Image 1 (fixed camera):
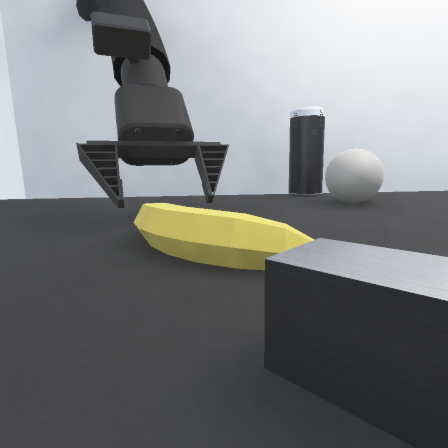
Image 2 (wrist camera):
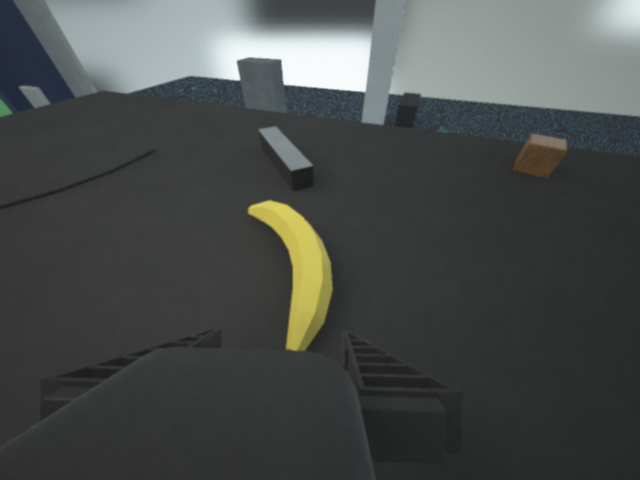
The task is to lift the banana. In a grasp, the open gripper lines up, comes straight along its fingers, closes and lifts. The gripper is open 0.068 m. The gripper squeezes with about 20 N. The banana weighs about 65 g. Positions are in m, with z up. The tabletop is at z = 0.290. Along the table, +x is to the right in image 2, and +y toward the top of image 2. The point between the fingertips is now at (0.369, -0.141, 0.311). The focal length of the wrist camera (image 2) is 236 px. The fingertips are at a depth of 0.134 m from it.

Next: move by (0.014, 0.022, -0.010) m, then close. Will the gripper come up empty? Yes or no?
No
